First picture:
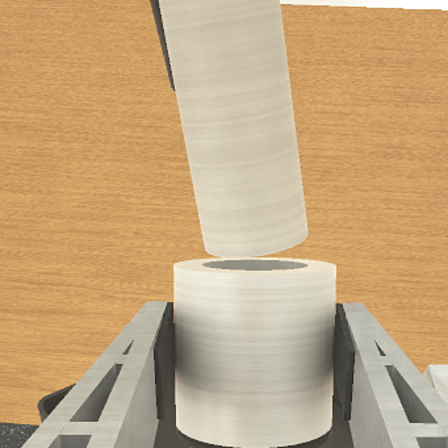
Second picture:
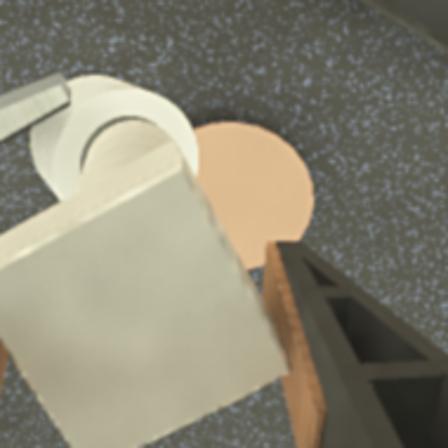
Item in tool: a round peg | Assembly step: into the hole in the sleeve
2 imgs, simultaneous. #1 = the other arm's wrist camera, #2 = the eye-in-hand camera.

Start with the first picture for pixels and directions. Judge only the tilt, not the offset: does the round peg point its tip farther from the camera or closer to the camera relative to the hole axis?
farther

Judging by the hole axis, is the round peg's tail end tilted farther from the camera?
no

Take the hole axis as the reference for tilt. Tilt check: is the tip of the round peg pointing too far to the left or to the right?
right

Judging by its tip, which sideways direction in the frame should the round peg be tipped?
Left
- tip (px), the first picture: [256, 239]
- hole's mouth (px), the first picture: [255, 264]
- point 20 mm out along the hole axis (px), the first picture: [255, 163]
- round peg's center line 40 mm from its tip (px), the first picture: [223, 26]
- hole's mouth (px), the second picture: [127, 164]
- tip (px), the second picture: [135, 169]
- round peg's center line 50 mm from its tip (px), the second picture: [133, 231]
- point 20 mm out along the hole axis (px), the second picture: [155, 184]
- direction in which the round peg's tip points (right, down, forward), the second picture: [0.03, -0.25, 0.97]
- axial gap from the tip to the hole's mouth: 5 mm
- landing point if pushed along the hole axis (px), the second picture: [128, 164]
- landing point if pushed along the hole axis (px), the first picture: [256, 264]

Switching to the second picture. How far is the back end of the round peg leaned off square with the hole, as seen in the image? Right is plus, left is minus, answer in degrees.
-16°

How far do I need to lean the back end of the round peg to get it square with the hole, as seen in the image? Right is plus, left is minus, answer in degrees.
16°
